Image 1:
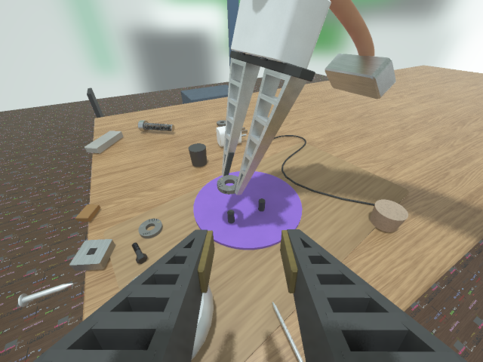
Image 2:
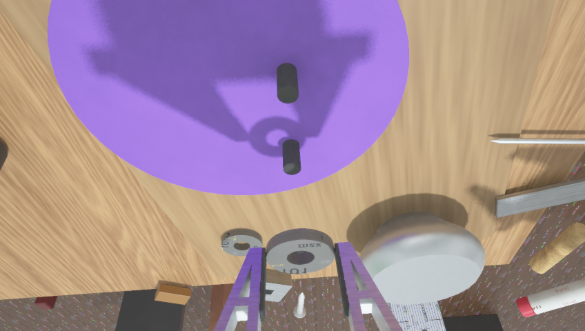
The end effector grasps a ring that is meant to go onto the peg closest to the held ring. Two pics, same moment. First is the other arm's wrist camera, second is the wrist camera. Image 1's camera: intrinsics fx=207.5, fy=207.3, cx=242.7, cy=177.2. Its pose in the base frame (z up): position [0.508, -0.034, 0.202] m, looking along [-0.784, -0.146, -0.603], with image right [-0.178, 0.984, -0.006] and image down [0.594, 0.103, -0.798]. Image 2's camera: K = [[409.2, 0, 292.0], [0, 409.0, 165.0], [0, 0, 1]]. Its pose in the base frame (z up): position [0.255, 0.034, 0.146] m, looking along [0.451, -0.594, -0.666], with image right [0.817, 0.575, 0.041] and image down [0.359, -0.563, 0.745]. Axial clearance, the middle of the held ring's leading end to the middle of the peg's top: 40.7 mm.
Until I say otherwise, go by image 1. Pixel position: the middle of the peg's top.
x=230, y=211

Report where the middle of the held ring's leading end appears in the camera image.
x=229, y=186

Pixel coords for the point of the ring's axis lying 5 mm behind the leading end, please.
x=229, y=182

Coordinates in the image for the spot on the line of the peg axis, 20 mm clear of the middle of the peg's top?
x=230, y=199

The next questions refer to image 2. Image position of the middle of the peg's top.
x=292, y=170

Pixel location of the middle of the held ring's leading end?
x=299, y=246

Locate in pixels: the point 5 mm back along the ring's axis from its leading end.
x=300, y=257

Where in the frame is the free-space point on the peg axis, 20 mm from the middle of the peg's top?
x=294, y=204

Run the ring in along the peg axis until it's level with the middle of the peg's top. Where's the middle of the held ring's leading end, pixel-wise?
x=295, y=169

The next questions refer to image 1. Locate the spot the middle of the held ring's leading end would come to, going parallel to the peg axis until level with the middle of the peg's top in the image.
x=231, y=212

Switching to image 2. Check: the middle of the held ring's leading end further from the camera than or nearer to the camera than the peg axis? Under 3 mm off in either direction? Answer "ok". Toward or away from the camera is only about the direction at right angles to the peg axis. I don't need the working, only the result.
ok
